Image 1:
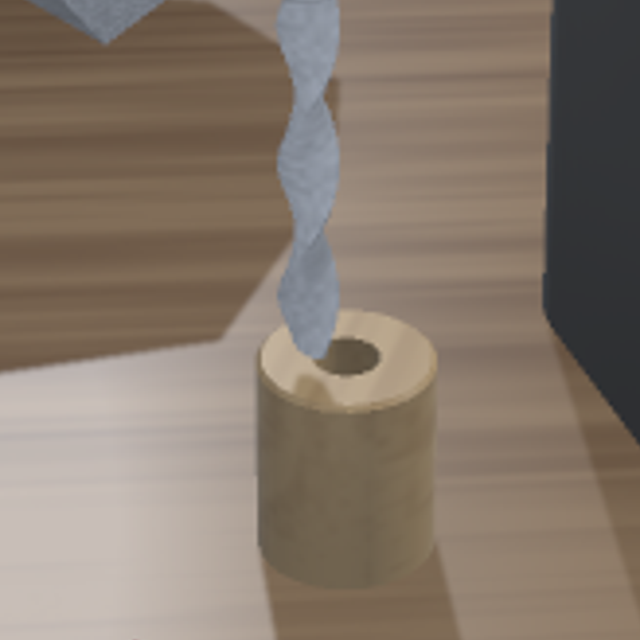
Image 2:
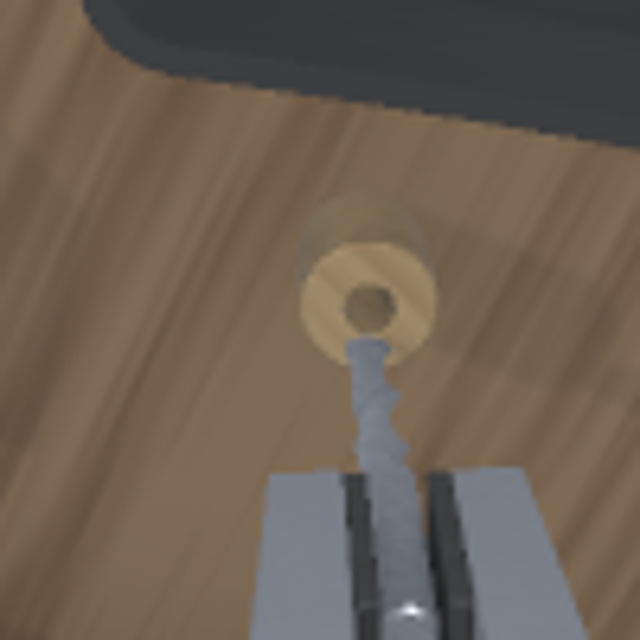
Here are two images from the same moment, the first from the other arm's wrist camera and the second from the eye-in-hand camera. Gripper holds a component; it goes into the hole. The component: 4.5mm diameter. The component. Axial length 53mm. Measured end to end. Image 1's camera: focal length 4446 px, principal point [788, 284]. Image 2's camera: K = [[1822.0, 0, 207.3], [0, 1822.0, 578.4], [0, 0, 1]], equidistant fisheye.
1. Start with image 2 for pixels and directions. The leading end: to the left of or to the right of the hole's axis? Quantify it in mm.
left, 0.6 mm
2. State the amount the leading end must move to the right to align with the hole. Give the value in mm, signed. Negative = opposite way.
0.6
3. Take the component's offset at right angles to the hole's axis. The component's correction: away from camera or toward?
Toward the camera.
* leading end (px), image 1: [308, 343]
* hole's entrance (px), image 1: [346, 356]
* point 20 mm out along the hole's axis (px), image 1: [347, 121]
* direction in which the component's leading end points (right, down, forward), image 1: [-0.06, 0.84, 0.54]
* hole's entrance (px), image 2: [369, 308]
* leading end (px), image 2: [368, 346]
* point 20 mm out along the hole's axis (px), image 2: [381, 391]
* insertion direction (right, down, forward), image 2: [0.03, -0.49, 0.87]
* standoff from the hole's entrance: 2.1 mm
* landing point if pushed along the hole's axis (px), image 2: [367, 338]
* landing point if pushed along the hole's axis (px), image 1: [308, 367]
